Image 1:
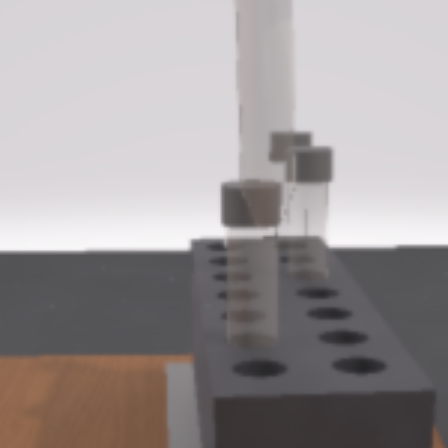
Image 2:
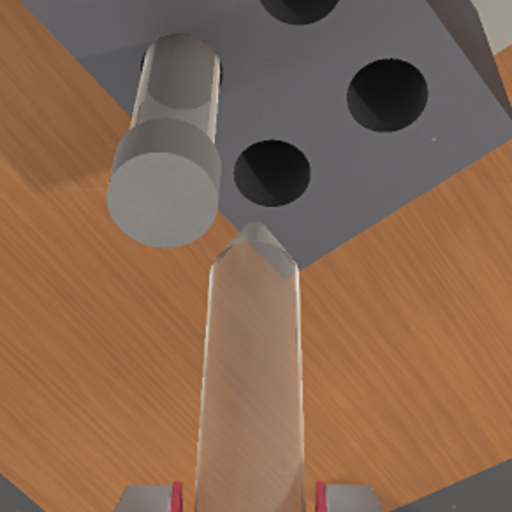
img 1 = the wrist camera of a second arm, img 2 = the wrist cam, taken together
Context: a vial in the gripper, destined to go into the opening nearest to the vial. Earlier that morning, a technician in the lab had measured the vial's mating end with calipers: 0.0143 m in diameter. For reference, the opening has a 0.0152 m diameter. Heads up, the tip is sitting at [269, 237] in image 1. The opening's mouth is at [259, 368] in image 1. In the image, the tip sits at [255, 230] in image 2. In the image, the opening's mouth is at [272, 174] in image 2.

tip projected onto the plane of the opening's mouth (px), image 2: [257, 133]
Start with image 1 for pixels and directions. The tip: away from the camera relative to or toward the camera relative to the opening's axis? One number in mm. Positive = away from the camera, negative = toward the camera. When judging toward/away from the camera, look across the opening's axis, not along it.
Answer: 9.0
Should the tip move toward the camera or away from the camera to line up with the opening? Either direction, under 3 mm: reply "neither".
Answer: toward
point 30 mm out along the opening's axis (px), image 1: [259, 258]
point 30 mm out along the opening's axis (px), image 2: [271, 260]
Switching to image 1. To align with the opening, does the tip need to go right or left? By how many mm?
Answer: left, 2.5 mm
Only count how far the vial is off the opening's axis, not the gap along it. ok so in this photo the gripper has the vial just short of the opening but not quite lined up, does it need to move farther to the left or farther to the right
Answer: farther to the left
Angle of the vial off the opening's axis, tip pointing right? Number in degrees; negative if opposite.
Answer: 1
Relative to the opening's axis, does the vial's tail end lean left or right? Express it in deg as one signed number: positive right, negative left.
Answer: -1
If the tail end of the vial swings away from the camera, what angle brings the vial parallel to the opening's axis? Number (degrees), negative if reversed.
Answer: 2
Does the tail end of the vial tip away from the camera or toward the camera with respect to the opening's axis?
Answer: toward
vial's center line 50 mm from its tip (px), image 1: [264, 36]
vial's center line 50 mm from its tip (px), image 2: [251, 448]
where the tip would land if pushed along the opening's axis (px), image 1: [268, 358]
